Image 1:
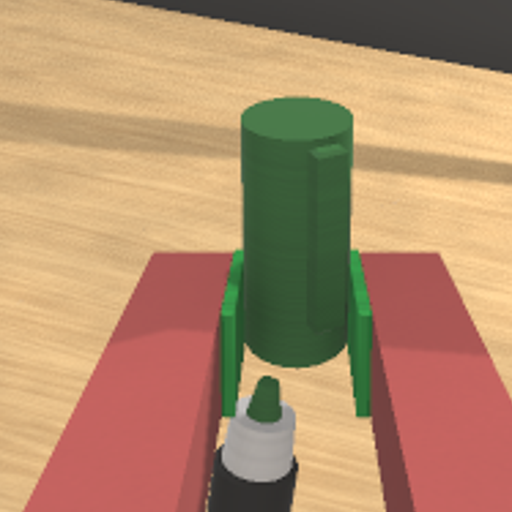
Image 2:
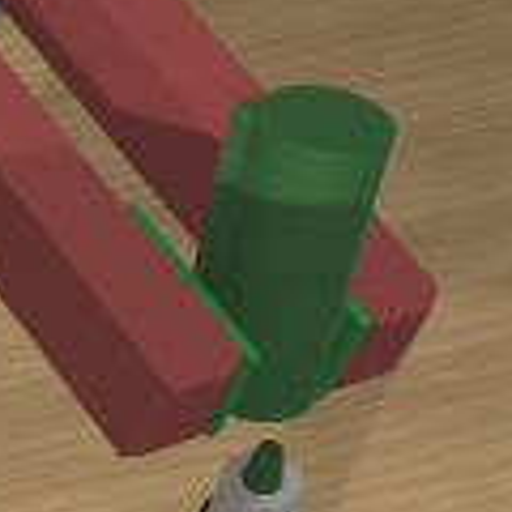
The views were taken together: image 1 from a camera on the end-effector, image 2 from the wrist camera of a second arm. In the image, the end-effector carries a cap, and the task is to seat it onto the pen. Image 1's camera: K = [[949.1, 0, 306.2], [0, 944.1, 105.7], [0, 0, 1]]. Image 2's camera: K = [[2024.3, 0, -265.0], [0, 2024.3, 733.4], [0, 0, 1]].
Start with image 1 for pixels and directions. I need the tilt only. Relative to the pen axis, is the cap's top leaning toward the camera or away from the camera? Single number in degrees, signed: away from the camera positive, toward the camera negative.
-8
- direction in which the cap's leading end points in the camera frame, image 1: [-0.01, 0.93, 0.38]
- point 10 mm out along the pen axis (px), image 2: (287, 389)
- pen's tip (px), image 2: (270, 449)
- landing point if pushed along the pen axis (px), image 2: (238, 442)
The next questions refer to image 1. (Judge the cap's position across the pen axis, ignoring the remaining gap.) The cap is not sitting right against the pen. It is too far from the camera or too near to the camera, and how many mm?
Too near to the camera, by 2.6 mm.
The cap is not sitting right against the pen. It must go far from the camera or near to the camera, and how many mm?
Far from the camera, by 2.6 mm.
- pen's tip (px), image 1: (269, 381)
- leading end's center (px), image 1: (296, 337)
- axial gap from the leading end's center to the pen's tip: 9.2 mm
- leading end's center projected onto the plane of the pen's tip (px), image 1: (286, 394)
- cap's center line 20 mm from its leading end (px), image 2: (293, 234)
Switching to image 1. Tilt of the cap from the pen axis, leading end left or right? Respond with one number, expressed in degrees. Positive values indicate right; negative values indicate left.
8
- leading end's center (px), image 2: (252, 387)
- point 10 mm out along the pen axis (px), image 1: (278, 320)
